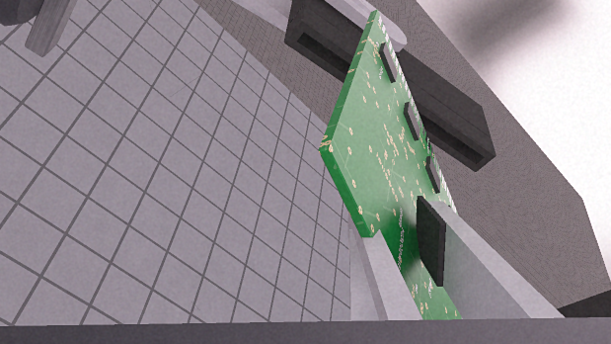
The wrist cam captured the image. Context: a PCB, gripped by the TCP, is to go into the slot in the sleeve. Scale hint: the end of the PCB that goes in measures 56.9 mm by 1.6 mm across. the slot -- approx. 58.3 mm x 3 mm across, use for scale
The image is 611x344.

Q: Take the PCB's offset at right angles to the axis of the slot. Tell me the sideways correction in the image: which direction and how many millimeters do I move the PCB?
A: Left, 5 mm
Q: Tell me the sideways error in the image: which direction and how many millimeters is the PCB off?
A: Right, 5 mm
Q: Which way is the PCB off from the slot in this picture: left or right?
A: right
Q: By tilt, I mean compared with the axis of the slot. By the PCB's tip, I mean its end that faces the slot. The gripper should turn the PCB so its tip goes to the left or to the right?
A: So the tip goes to the left.
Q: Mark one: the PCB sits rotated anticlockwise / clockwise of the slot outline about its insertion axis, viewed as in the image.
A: clockwise
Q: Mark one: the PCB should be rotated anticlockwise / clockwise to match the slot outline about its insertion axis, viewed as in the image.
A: anticlockwise
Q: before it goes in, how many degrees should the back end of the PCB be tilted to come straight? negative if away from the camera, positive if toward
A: -9.3°
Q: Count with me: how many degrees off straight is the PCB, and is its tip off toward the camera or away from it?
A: 9.3 degrees, away from the camera.
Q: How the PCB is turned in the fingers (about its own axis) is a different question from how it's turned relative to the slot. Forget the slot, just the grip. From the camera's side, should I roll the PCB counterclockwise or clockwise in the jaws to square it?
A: clockwise
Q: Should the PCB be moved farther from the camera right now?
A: No
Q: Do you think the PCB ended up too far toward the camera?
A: No
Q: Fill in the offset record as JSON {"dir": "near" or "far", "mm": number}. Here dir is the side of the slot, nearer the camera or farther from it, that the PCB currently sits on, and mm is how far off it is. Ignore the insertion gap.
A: {"dir": "far", "mm": 1}
